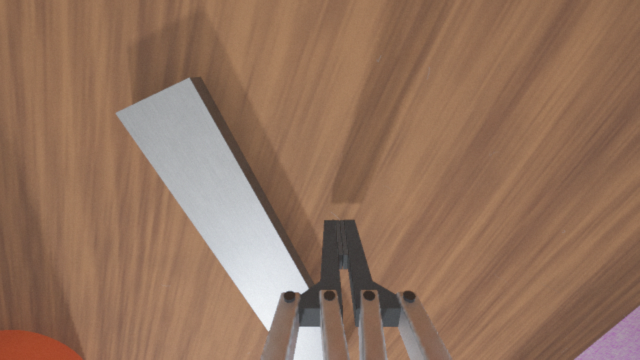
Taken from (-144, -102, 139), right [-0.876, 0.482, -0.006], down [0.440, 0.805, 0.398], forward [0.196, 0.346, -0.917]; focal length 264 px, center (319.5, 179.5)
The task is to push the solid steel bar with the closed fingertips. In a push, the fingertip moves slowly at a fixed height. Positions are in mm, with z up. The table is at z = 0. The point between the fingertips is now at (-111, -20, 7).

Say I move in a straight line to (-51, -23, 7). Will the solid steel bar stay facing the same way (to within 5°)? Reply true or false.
true

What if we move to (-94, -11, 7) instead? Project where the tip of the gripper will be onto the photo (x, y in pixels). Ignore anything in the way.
(320, 249)
